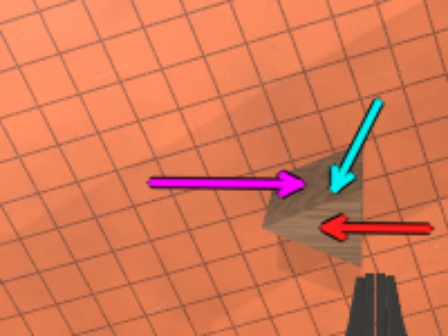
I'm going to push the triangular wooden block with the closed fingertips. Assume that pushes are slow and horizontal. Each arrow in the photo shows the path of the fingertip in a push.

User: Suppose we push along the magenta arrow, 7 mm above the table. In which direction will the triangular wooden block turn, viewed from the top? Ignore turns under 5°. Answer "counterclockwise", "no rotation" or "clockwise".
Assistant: no rotation
